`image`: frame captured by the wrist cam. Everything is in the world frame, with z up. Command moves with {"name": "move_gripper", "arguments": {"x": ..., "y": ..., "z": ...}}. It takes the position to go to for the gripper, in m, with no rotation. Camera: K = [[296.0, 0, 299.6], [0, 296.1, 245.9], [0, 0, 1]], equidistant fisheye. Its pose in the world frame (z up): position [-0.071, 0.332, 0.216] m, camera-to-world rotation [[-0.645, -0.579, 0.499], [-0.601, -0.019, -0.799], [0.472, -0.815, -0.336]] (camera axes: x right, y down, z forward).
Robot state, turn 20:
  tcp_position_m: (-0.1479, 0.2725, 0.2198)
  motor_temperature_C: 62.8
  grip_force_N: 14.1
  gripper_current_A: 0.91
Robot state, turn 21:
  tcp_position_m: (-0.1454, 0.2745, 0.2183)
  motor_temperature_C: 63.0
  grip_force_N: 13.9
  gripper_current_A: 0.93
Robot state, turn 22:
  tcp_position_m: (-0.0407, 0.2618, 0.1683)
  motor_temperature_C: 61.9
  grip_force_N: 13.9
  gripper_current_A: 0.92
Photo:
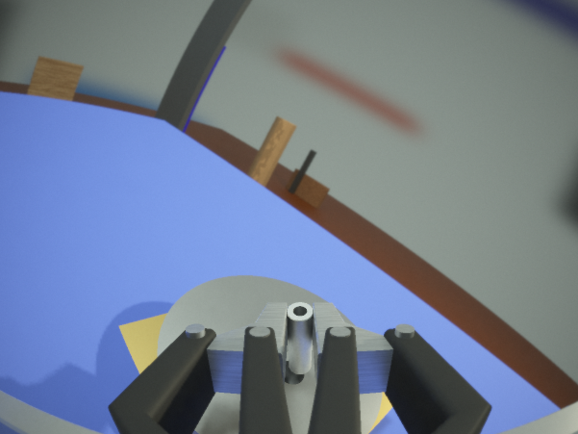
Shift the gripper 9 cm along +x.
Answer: {"name": "move_gripper", "arguments": {"x": 0.0493, "y": 0.2618, "z": 0.1683}}

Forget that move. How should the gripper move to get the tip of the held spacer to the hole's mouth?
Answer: {"name": "move_gripper", "arguments": {"x": -0.0397, "y": 0.2623, "z": 0.1633}}

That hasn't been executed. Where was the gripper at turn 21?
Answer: (-0.1454, 0.2745, 0.2183)
